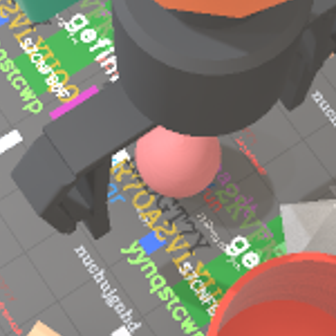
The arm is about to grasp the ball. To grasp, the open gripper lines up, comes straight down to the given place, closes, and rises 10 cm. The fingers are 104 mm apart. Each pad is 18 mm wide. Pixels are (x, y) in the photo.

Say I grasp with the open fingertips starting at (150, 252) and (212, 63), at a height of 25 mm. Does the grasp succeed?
Yes
